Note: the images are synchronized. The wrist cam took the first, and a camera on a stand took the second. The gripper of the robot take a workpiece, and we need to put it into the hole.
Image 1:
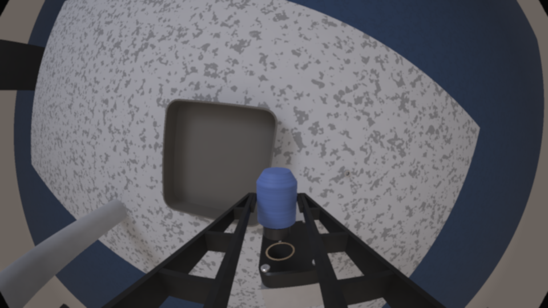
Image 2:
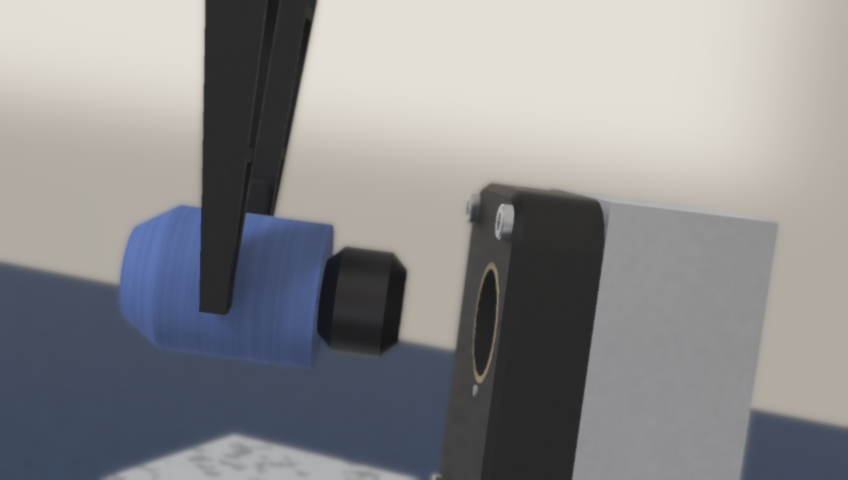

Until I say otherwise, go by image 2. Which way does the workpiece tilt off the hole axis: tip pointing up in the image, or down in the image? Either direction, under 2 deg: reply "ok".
ok
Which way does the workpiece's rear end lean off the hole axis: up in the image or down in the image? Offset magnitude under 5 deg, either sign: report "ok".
ok
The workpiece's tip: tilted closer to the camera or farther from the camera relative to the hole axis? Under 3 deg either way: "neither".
Closer
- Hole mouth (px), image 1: [280, 250]
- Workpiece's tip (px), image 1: [276, 236]
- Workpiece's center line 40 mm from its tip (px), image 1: [276, 182]
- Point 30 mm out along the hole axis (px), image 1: [274, 216]
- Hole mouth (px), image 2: [485, 322]
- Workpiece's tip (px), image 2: [402, 306]
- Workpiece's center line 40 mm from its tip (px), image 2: [175, 276]
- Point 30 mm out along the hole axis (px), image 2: [315, 303]
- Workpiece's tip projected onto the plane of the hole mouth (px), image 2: [486, 316]
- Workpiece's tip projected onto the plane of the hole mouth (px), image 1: [279, 252]
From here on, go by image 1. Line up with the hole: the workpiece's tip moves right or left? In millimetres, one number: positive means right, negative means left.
0.8
